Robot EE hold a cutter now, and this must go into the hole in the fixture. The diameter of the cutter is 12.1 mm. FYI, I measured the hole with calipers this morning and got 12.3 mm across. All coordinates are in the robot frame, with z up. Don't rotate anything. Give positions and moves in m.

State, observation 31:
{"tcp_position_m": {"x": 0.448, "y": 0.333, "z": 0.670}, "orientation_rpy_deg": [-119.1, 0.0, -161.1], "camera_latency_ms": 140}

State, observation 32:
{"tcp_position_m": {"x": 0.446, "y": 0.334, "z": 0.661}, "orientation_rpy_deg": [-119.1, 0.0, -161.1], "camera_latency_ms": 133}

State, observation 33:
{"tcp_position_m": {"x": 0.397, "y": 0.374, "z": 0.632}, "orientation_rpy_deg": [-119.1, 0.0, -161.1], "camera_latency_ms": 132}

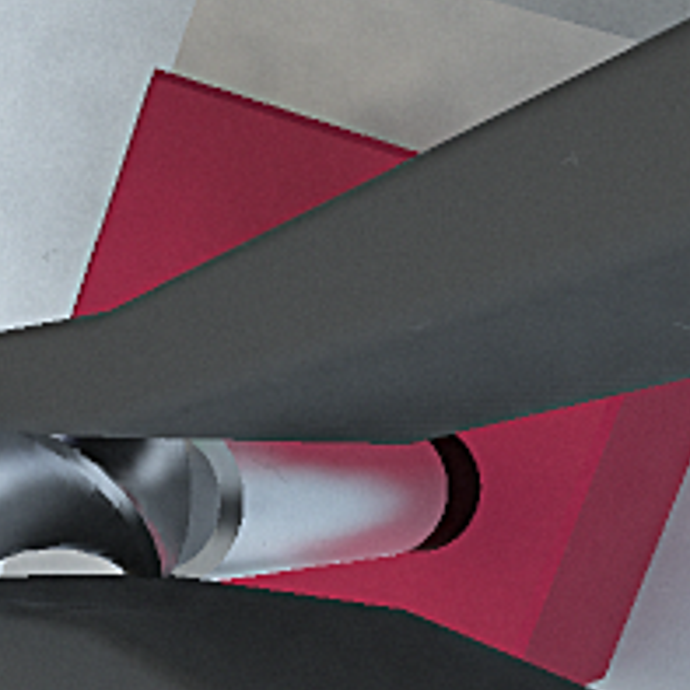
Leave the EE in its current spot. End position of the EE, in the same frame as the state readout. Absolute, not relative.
{"x": 0.397, "y": 0.374, "z": 0.632}
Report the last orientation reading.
[-119.1, 0.0, -161.1]
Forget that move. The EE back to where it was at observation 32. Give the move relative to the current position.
{"x": 0.049, "y": -0.040, "z": 0.029}
